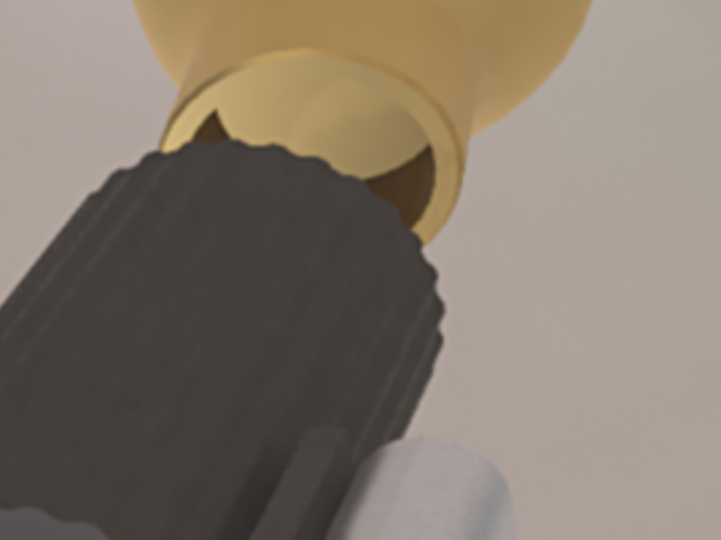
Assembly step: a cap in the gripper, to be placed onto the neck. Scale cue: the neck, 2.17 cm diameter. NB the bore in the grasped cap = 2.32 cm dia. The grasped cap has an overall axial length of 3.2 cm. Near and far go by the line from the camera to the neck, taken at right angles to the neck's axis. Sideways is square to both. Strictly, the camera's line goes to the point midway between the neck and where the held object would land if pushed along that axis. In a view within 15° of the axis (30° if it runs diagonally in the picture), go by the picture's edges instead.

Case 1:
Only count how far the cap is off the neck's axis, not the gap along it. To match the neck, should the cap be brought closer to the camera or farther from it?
Closer

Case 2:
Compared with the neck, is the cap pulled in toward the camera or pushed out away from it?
Pushed out

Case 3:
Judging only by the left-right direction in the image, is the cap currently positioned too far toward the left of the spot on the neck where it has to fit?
Yes

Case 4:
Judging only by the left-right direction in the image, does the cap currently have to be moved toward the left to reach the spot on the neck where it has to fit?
No

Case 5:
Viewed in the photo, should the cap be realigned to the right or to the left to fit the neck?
Right

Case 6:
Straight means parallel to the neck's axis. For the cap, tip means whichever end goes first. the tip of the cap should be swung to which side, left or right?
left

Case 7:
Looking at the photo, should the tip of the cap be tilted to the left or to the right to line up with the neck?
To the left.

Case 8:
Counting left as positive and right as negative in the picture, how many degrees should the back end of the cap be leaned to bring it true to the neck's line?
-11.4°
